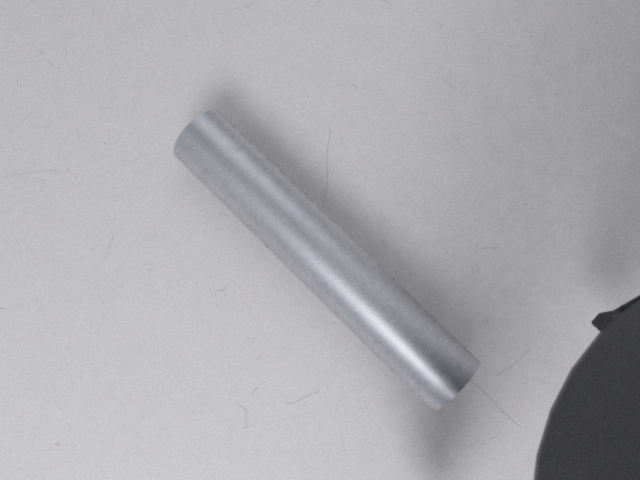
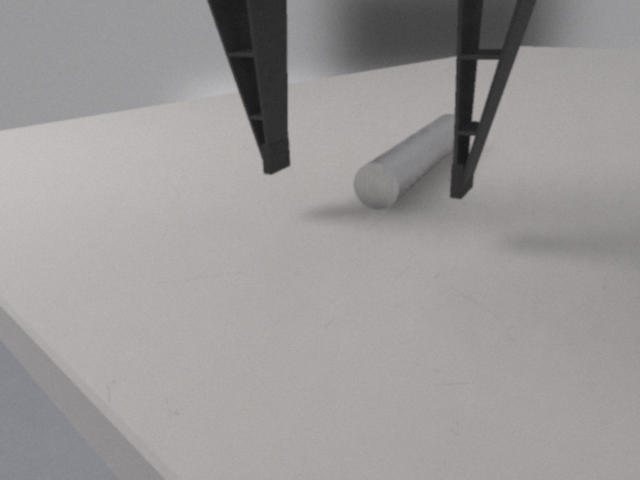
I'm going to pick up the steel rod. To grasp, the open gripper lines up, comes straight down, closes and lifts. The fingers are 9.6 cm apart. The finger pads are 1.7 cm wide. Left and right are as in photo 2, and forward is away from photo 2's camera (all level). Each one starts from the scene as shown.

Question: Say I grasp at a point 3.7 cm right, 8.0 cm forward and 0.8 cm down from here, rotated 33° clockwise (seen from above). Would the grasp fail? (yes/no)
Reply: yes

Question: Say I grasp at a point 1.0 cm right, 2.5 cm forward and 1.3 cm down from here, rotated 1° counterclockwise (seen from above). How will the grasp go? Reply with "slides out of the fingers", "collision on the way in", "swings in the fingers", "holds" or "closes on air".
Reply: swings in the fingers

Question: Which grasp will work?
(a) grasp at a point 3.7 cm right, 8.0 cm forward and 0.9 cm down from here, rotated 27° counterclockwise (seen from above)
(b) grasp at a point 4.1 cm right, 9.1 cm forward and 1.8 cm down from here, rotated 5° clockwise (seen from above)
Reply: (b)

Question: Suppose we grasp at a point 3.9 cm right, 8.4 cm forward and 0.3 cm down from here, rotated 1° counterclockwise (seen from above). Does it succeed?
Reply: No.

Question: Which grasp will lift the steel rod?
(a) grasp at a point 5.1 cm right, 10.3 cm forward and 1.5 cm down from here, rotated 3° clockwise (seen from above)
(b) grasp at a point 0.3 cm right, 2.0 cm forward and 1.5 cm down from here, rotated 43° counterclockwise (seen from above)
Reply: (a)

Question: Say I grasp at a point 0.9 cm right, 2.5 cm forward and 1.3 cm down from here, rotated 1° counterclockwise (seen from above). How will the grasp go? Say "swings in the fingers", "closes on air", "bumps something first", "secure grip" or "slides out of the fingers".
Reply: swings in the fingers
